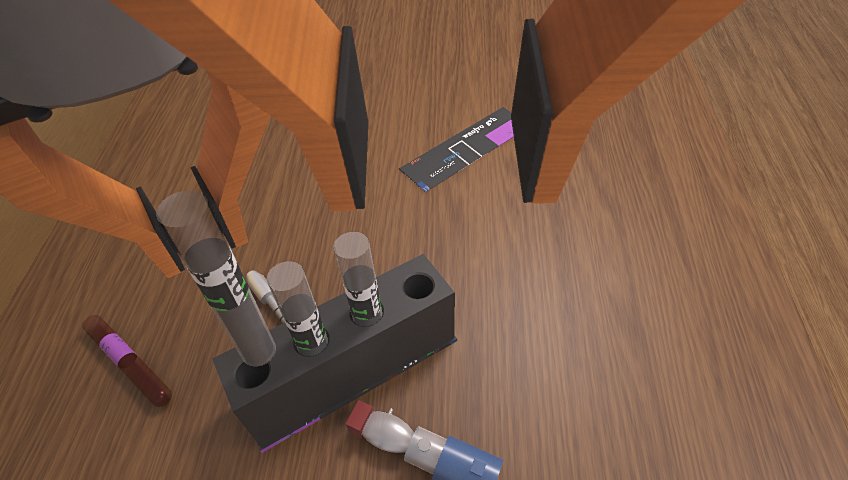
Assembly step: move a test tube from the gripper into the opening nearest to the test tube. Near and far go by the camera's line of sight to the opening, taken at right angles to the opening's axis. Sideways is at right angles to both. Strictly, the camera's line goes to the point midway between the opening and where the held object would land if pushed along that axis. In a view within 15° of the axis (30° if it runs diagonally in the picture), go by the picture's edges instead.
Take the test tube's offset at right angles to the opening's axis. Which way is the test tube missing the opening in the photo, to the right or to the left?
It's missing it to the right.
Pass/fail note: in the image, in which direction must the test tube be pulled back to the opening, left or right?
Left
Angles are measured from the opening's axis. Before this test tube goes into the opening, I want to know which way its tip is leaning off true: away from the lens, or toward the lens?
Away from the lens
